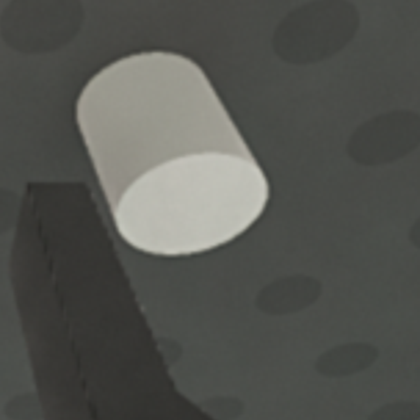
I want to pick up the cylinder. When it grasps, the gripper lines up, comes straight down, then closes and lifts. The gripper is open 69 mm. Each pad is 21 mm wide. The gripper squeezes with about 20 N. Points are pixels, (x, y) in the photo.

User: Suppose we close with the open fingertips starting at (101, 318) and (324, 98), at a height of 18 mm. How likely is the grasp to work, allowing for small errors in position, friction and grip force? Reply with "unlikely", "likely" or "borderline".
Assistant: borderline
